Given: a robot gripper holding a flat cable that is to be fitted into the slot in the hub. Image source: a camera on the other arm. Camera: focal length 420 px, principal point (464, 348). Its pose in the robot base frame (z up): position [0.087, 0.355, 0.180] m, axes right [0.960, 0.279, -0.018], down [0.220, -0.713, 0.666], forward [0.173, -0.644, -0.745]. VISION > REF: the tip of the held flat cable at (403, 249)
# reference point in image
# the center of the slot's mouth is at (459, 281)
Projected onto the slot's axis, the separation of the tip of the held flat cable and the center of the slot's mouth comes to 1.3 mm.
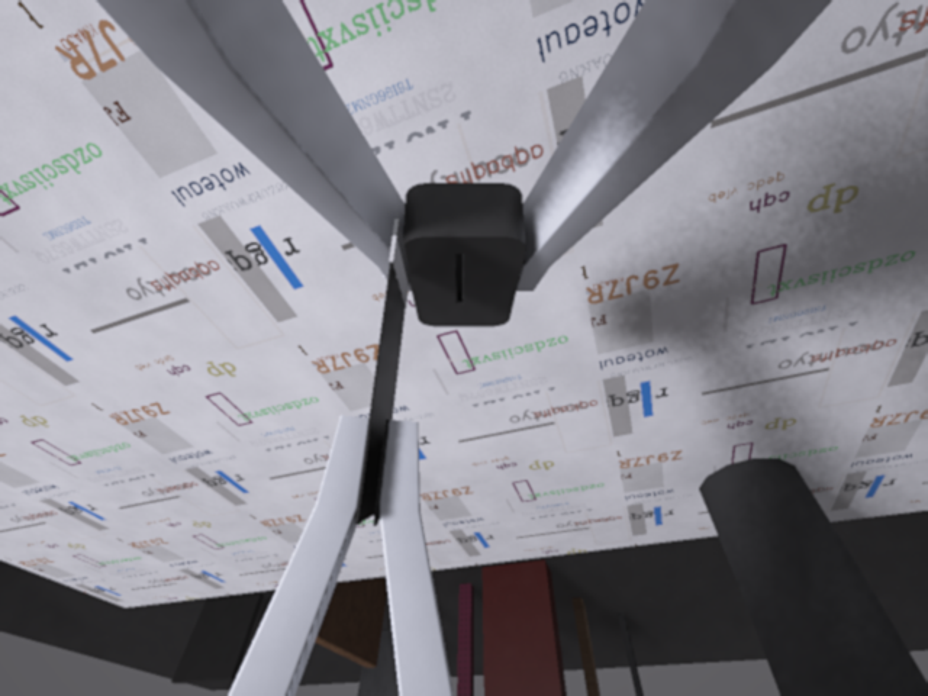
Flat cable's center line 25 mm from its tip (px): (390, 349)
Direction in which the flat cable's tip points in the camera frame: [0.07, -0.96, 0.28]
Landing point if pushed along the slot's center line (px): (403, 244)
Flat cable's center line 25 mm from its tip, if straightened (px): (397, 346)
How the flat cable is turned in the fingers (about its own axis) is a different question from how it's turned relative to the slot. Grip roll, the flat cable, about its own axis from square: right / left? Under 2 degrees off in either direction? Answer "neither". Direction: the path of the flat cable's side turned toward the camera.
Left
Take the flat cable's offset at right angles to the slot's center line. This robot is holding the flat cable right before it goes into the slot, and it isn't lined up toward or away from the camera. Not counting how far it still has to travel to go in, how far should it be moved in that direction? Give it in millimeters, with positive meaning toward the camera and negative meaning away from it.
-16 mm
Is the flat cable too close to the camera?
Yes.
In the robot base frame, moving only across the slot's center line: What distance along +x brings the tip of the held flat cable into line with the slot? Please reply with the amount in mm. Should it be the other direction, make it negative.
17
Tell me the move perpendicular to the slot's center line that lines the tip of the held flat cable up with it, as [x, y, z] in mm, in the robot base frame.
[16.8, -11.0, -7.8]
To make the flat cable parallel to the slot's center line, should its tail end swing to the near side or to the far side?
Near side
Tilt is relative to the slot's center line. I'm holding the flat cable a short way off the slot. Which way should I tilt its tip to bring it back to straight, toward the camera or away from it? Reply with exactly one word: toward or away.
away
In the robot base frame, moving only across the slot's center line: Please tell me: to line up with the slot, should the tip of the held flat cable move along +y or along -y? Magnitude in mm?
11 mm -y
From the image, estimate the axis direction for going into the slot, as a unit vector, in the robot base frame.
[-0.14, 0.42, -0.89]
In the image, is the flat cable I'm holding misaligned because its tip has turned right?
Yes
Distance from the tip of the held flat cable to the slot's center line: 22 mm
